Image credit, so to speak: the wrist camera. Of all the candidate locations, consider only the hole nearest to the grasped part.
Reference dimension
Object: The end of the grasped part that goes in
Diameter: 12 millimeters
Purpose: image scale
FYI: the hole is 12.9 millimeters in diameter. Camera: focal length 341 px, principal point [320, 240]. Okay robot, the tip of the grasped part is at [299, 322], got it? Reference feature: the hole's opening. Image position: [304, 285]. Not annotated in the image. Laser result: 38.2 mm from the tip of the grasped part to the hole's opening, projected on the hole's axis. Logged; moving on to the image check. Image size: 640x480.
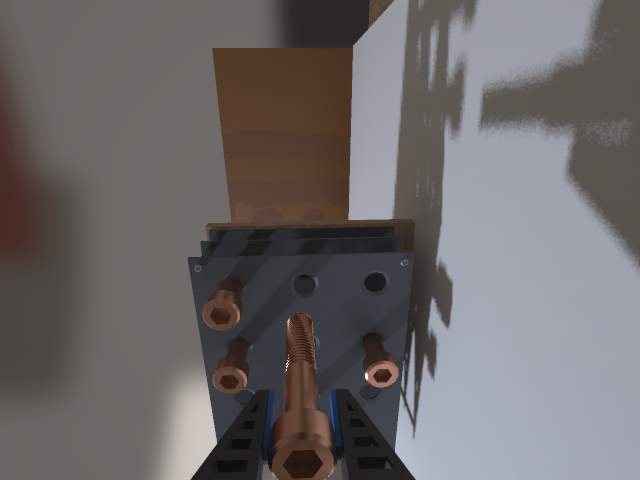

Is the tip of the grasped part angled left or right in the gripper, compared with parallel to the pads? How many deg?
Left, 1 degree
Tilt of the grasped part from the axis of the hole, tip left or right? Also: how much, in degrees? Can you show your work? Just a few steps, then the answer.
Tip at [299, 322]
50 mm back along its center line: [301, 398]
If it were straight, that would be at [298, 409]
The difference has a component of 3.1 px right
At about 3.01 px/mm, that's 3.1 / 3.01 = 1.0 mm
Its tail end leans asin(1.0 / 50) = 1° that way, so its tip points left
Final answer: Left, 1 degree
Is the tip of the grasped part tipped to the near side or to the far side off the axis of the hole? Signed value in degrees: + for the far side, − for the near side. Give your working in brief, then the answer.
Tip at [299, 322]
50 mm back along its center line: [301, 398]
If it were straight, that would be at [298, 409]
The difference has a component of 10.5 px to the near side
At about 2.28 px/mm, that's 10.5 / 2.28 = 4.6 mm
Its tail end leans asin(4.6 / 50) = 5° that way, so its tip points to the far side
Final answer: 5
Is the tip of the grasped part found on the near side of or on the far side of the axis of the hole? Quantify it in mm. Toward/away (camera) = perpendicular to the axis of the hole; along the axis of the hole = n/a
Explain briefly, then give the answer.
Tip at [299, 322], hole at [304, 285]
Gap along the axis ≈ 38.2 mm
Pushed straight in, it lands at [300, 283]
Its miss has a component of 1.5 px to the near side
Scale that way ≈ 1.54 px/mm
Offset = 1.5 / 1.54 = 1.0 mm
Final answer: Near side, 1.0 mm
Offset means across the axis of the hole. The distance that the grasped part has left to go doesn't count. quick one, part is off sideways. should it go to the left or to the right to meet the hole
to the right
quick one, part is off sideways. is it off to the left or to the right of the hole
to the left
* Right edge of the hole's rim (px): [315, 285]
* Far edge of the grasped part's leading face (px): [299, 333]
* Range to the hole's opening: 19.9 cm
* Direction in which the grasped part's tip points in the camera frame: [-0.07, -0.27, 0.96]
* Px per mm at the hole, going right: 1.7
